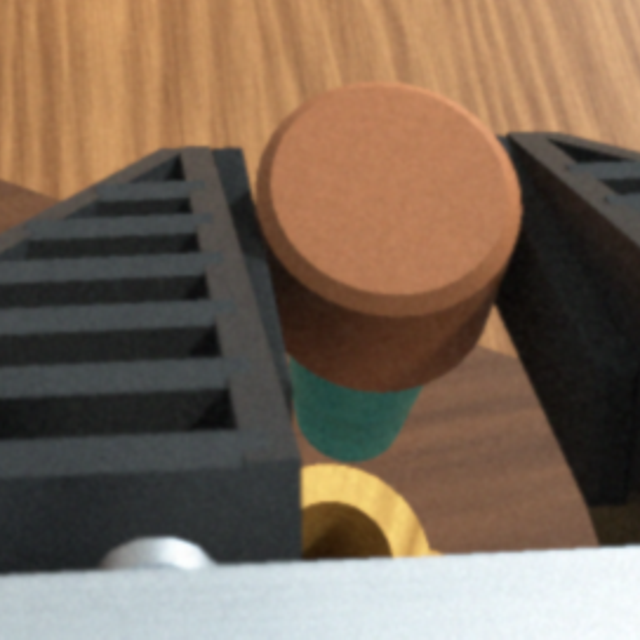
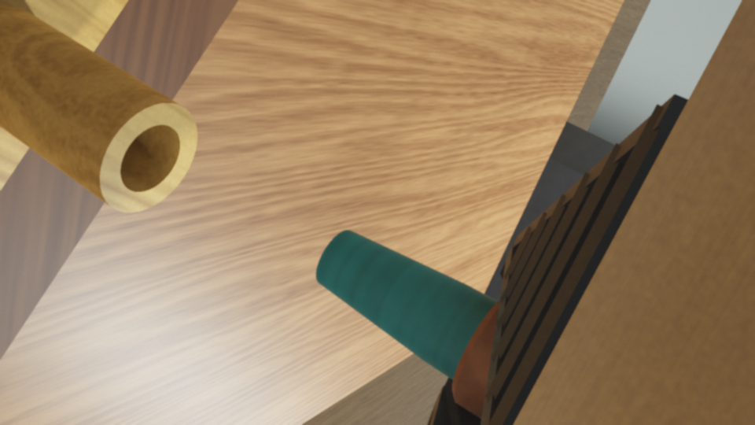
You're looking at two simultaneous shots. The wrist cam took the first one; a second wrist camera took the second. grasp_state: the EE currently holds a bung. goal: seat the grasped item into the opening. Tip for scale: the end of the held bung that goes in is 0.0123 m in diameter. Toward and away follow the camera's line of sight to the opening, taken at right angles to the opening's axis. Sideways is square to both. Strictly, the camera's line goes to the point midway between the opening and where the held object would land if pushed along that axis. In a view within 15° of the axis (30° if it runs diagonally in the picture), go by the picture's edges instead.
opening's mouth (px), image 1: (334, 560)
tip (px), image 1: (348, 409)
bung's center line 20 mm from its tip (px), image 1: (365, 315)
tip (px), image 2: (335, 257)
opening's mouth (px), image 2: (151, 158)
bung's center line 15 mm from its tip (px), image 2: (417, 306)
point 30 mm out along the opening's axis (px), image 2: (285, 247)
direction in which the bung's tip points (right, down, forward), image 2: [-0.80, -0.44, 0.40]
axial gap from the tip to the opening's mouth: 37 mm
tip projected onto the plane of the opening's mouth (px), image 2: (167, 148)
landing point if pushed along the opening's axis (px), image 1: (313, 532)
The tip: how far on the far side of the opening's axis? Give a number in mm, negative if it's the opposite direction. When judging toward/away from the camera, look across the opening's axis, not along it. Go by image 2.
2
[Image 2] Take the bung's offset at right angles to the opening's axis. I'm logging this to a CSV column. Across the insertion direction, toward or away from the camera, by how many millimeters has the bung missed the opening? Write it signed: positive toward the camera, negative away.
-2
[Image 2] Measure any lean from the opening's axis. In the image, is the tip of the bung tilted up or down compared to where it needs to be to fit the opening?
down
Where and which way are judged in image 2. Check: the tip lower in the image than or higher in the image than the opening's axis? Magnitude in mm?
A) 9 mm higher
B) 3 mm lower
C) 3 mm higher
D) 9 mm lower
C
